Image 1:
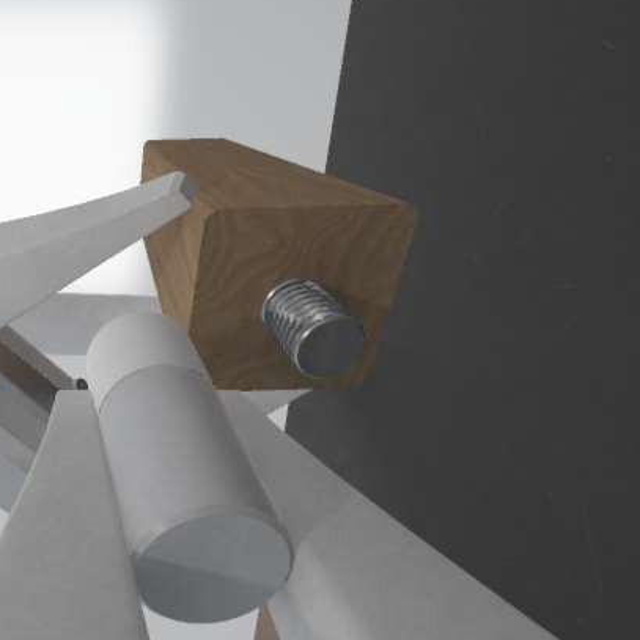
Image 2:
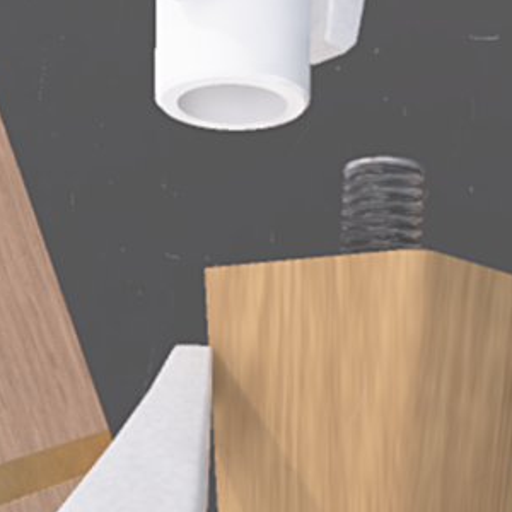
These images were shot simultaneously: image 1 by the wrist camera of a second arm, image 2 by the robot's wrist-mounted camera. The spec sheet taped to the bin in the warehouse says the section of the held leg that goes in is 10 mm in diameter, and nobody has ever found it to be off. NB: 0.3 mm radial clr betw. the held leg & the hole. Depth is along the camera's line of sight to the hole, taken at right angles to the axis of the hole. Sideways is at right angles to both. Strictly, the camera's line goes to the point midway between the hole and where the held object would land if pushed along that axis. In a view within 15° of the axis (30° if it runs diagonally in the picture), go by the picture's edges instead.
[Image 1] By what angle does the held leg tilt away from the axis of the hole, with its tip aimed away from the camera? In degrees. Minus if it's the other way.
2.4
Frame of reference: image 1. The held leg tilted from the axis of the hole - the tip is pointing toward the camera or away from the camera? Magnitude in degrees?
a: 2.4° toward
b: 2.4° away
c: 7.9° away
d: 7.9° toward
b
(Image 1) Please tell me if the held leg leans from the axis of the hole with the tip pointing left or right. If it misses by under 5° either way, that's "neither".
neither
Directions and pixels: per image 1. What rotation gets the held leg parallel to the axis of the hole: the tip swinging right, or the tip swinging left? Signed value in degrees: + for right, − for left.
-0.7
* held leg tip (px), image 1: (330, 349)
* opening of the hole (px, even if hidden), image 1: (138, 358)
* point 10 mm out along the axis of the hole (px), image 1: (127, 326)
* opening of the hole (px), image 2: (232, 105)
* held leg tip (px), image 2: (383, 167)
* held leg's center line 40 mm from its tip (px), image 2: (368, 498)
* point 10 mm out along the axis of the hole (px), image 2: (231, 209)
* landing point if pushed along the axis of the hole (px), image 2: (383, 164)
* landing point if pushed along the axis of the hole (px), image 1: (331, 350)
